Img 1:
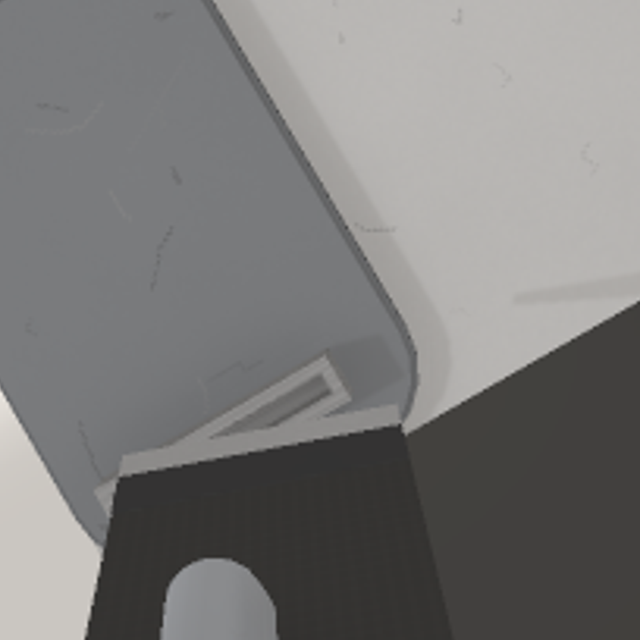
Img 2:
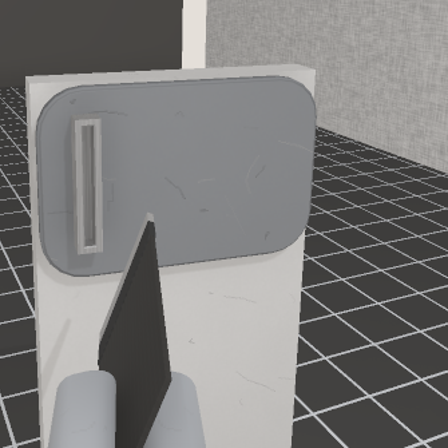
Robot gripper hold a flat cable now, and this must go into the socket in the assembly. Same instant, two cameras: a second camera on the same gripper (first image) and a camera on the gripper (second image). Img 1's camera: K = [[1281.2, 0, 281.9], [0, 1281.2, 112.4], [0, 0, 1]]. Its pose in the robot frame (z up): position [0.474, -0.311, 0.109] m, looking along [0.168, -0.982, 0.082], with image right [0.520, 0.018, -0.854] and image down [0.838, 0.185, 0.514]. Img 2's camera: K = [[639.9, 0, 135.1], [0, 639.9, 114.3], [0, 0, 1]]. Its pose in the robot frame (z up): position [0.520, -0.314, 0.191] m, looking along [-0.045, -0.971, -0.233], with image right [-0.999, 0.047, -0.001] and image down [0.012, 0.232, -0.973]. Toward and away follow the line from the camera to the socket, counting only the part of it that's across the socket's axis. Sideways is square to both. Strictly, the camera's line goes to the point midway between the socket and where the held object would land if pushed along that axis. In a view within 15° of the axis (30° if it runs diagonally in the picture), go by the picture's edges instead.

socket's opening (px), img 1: (220, 445)
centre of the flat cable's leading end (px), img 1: (260, 435)
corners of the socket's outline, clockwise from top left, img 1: (112, 496), (320, 375), (331, 394), (122, 514)
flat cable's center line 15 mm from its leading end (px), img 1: (261, 522)
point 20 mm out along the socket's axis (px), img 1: (190, 501)
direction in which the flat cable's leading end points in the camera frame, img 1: [-0.02, -0.22, 0.98]
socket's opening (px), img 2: (89, 188)
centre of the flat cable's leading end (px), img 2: (125, 274)
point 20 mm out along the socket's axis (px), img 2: (110, 224)
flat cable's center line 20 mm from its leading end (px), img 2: (126, 335)
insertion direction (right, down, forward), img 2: [-0.26, -0.22, 0.94]
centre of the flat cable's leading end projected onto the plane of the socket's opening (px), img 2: (100, 228)
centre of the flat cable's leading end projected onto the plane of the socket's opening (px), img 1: (283, 384)
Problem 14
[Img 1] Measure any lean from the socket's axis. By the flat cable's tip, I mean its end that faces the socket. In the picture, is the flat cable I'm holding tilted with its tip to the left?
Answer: Yes
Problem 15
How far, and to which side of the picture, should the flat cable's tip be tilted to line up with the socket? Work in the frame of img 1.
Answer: 6° to the right
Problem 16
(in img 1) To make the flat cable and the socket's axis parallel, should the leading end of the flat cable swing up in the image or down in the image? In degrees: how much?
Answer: down, 12°
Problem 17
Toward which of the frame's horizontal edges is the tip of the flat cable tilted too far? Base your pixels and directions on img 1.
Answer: Toward the top edge
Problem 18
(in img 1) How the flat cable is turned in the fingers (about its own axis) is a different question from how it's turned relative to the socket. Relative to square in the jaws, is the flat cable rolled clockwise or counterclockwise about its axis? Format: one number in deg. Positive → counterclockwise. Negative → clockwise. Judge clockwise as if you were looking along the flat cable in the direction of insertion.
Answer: -20
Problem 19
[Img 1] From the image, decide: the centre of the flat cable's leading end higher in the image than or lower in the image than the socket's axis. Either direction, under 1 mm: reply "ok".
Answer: higher
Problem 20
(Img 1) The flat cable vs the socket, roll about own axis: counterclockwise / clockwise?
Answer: clockwise
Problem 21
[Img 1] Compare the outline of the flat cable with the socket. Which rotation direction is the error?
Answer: Clockwise
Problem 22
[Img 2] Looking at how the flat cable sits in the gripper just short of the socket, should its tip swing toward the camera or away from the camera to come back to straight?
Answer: Its tip should swing 7° toward the camera.
